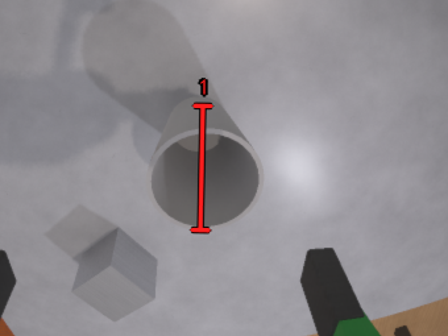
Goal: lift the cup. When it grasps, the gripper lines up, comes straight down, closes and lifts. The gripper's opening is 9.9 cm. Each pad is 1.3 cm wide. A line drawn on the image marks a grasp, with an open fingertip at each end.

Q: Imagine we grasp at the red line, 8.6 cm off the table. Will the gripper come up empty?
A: No.
